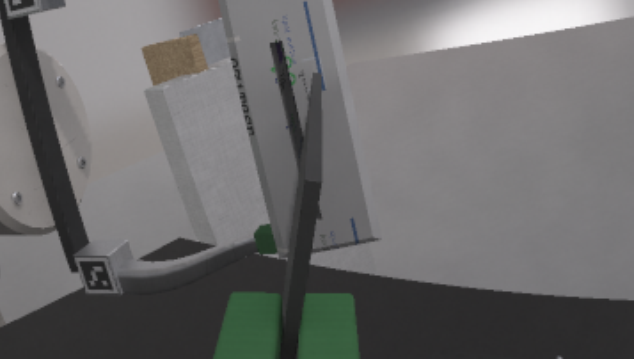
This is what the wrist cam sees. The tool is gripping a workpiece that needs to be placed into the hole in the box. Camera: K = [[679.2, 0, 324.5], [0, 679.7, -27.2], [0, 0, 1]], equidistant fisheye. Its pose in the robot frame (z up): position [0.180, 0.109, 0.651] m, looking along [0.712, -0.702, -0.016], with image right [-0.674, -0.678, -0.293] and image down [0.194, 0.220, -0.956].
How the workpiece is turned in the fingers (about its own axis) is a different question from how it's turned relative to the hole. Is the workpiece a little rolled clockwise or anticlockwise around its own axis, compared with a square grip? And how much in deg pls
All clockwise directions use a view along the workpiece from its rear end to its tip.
Clockwise, 8°

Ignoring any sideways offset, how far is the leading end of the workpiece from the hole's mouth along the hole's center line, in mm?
Unclear when looking along the axis: about 0 to 16 mm. A look from the side would settle it.

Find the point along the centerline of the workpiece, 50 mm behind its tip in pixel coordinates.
[298, 233]

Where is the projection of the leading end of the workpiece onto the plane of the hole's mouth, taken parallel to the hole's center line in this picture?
[304, 162]

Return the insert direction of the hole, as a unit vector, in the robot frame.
[0.71, -0.70, 0.00]

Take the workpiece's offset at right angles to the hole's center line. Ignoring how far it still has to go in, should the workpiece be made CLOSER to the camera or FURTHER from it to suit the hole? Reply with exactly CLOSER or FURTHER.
CLOSER

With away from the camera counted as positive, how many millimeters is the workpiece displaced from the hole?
7.7 mm

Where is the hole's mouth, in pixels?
[296, 134]

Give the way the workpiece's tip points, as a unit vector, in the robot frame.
[0.71, -0.70, 0.00]

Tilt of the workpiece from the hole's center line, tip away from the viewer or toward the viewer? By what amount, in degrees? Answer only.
0°

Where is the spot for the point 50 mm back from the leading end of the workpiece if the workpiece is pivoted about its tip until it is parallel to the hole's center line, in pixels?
[298, 233]

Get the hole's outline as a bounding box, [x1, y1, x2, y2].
[269, 40, 322, 222]

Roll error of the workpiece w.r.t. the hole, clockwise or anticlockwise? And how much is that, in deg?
Clockwise, 20°

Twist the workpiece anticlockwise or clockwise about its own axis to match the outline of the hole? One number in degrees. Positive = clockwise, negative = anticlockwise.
-20

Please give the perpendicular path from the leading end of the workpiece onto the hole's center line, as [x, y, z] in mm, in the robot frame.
[-0.1, -0.1, 8.3]

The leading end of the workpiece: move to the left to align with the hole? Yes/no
Yes

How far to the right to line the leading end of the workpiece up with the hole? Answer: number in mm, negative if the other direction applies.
-3.1

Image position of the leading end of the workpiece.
[304, 163]

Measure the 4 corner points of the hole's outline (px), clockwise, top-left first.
[269, 43], [282, 40], [322, 219], [310, 222]

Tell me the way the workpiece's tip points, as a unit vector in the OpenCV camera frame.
[-0.01, -0.02, 1.00]
